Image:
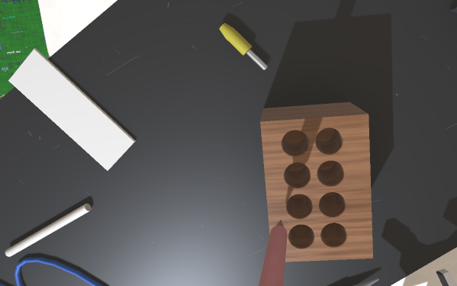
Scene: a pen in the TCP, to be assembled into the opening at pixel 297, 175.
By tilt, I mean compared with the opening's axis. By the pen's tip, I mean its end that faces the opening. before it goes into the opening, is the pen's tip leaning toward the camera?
no

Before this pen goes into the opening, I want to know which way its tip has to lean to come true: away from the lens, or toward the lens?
Toward the lens

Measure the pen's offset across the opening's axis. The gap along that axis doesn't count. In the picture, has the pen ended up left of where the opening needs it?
Yes

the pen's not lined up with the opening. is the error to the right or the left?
to the left

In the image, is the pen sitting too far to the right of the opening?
No

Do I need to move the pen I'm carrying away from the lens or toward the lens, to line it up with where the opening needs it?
I need to move it toward the lens.

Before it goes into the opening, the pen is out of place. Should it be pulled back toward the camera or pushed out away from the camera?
Pulled back

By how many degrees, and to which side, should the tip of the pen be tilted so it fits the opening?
3° to the left

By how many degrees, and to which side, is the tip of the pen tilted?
3° to the right

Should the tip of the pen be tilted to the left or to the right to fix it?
The tip should be tilted to the left.
